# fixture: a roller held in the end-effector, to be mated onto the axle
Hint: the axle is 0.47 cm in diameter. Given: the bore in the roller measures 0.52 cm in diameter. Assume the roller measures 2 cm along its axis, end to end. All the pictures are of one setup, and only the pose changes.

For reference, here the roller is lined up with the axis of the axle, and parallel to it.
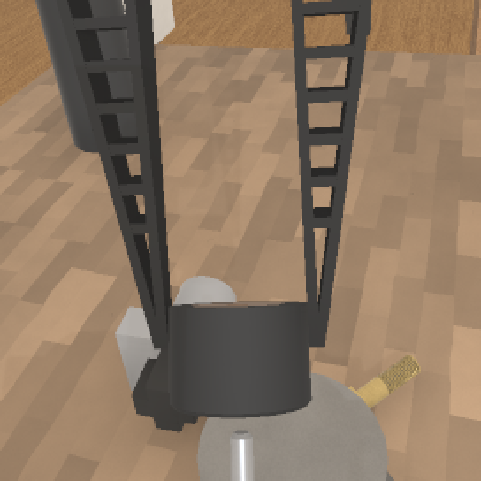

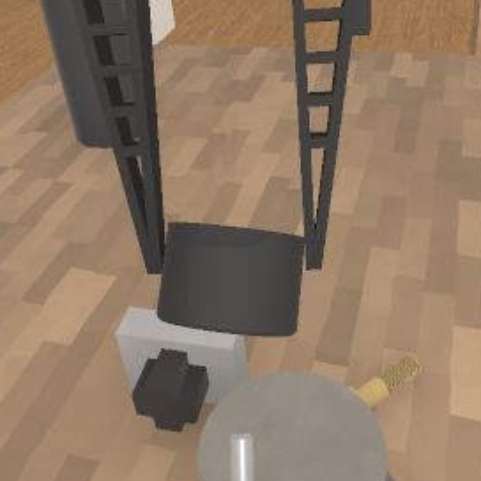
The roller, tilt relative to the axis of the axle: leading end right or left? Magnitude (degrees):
left, 7.8 degrees

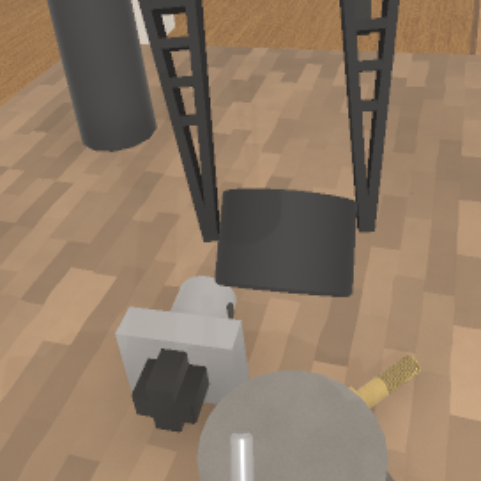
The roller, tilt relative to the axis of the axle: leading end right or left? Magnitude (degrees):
left, 6.6 degrees

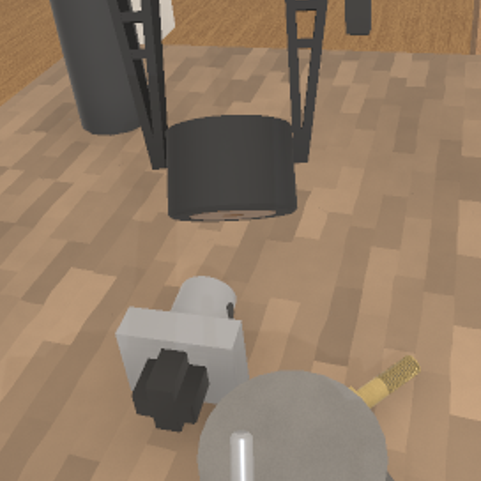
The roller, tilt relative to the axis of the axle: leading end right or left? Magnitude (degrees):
right, 1.6 degrees

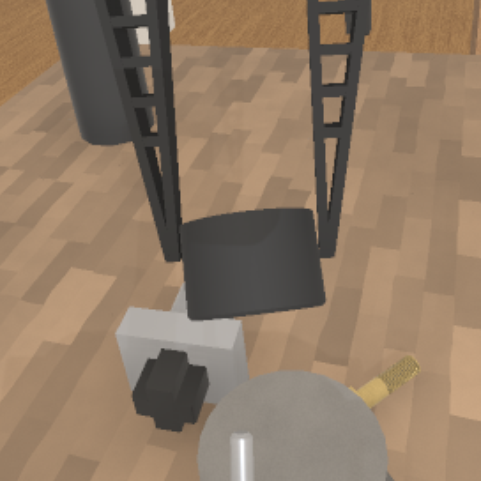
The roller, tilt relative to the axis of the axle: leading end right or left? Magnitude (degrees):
right, 5.2 degrees

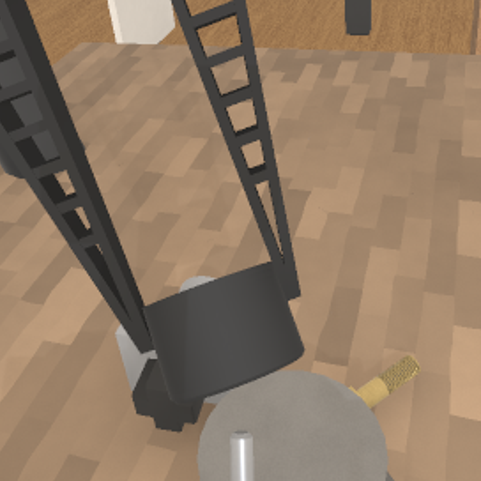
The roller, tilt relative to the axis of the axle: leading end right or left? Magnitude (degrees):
right, 18.1 degrees

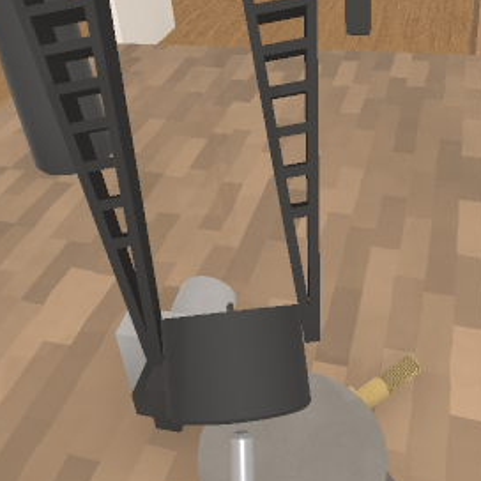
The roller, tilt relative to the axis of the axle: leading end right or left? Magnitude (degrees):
right, 4.7 degrees

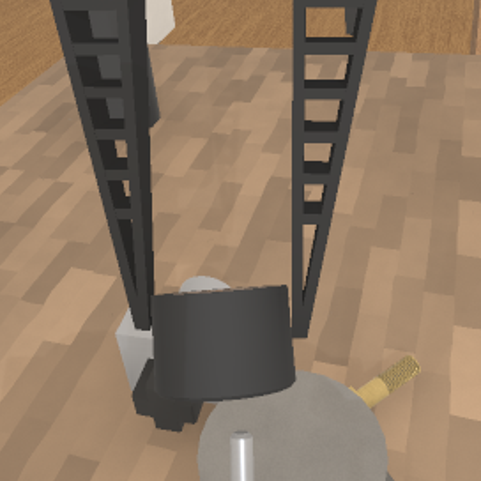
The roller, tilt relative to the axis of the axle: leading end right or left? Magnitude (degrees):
right, 2.9 degrees
